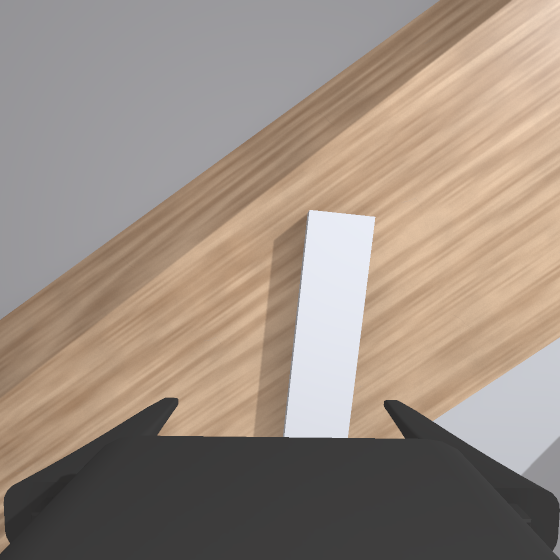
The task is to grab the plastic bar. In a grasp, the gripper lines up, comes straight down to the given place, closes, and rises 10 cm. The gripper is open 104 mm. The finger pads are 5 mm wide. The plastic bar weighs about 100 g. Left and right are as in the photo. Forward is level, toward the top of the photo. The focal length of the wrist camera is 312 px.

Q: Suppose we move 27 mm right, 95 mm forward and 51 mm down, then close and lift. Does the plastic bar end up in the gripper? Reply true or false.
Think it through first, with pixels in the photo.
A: Open fingertips: [243, 223] and [403, 224]
Their height above the table: 6 mm
Way in: clear.
The fingers overlap it by 9 mm from their tips.
Width at the pads: 40 mm
Once gripped, the pads press on it head-on.
Weight: about 100 g
Center of mass: [323, 358], 89 mm horizontally from the middle of where it's gripped
The pads can hold that.
Answer: true

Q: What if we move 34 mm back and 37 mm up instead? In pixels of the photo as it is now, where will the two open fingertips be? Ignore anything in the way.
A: [148, 528] and [411, 532]

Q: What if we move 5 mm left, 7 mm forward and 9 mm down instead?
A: [174, 380] and [368, 382]

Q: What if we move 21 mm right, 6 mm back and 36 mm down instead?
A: [231, 384] and [399, 386]

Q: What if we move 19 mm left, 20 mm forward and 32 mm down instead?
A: [163, 344] and [335, 346]
